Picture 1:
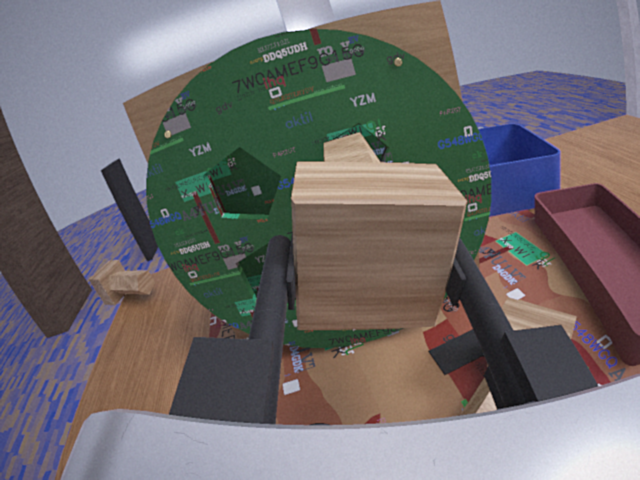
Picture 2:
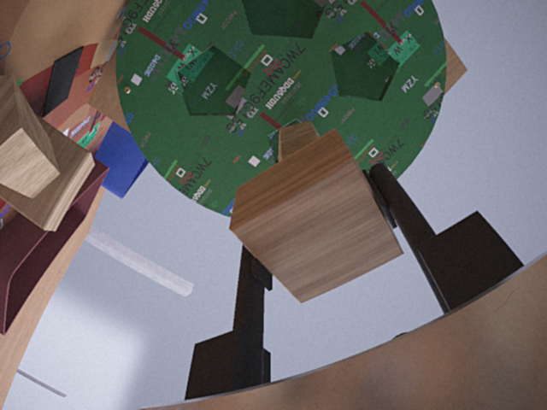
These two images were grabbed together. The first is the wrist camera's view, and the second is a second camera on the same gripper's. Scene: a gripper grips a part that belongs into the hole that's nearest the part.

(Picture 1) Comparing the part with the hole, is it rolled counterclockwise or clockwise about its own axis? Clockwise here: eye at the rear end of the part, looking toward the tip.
Clockwise

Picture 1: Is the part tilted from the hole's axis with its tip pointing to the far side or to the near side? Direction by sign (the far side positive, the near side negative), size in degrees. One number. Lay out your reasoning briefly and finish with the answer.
Tip at (348, 160)
50 mm back along its center line: (358, 198)
If it were straight, that would be at (355, 195)
The difference has a component of 3.9 px to the far side
At about 2.16 px/mm, that's 3.9 / 2.16 = 1.8 mm
Its rear end leans asin(1.8 / 50) = 2° that way, so its tip points to the near side
=> -2

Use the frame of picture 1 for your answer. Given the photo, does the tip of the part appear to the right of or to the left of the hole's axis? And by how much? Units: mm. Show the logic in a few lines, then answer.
Tip at (348, 160), hole at (356, 156)
Gap along the axis ≈ 6.7 mm
Pushed straight in, it lands at (348, 157)
Its miss has a component of 8.5 px left
Scale that way ≈ 1.74 px/mm
Offset = 8.5 / 1.74 = 4.9 mm
=> 4.9 mm left

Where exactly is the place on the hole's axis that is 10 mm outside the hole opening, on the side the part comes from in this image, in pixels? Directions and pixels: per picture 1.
(358, 161)

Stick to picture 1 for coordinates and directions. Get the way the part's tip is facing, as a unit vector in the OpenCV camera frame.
[0.00, -0.52, 0.85]

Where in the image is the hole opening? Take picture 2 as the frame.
(293, 145)

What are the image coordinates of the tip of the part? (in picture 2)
(300, 144)

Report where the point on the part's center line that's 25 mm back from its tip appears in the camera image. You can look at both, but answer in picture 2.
(303, 158)

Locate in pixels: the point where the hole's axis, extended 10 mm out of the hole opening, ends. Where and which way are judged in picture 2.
(295, 151)

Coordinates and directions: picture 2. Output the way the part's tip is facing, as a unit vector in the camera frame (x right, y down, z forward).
[0.00, -0.52, 0.85]

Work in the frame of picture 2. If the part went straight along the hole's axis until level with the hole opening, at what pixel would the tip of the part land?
(298, 140)

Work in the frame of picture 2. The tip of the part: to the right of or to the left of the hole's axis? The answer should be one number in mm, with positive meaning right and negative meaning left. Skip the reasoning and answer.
4.3

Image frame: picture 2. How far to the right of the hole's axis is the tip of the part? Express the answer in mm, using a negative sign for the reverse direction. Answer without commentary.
4.3
